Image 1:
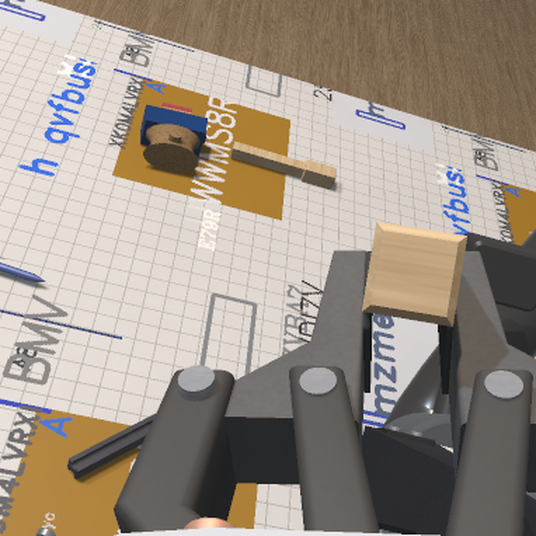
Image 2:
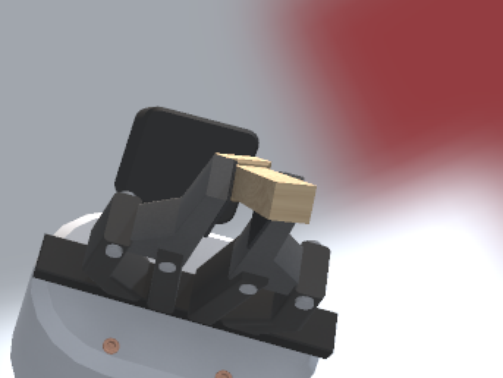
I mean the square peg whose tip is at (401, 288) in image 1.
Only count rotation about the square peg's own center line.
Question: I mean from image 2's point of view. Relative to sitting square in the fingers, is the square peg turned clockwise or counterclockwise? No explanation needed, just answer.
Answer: counterclockwise

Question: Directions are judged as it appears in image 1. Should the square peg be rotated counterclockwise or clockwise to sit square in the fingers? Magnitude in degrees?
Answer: counterclockwise, 8.8 deg

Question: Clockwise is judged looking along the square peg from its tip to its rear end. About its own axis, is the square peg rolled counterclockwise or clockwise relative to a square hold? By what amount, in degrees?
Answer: counterclockwise, 8.8 deg
